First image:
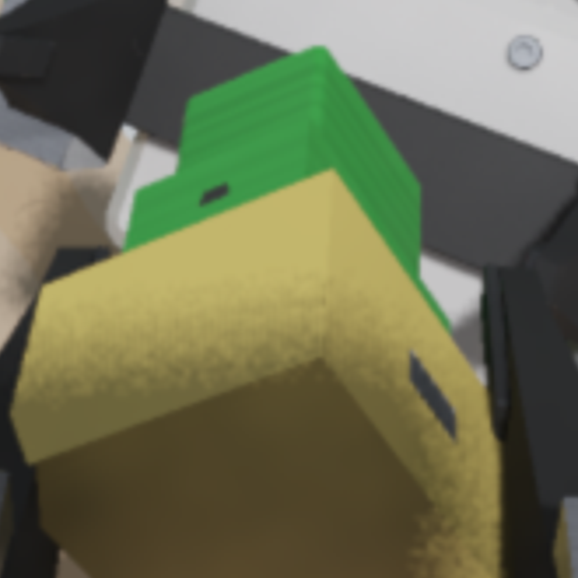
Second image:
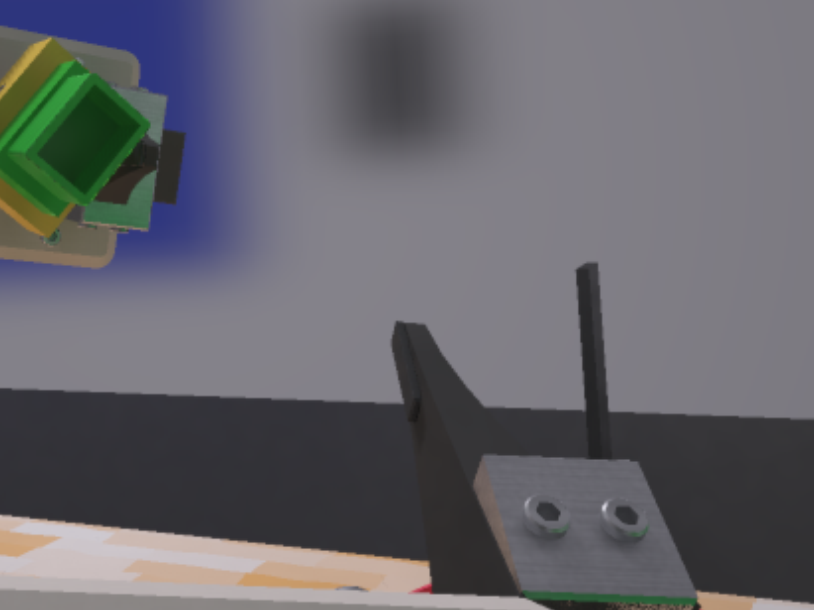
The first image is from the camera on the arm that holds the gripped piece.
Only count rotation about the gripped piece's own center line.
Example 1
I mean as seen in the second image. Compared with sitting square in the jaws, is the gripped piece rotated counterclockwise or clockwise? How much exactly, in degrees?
clockwise, 32 degrees
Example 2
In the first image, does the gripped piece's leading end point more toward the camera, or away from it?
away
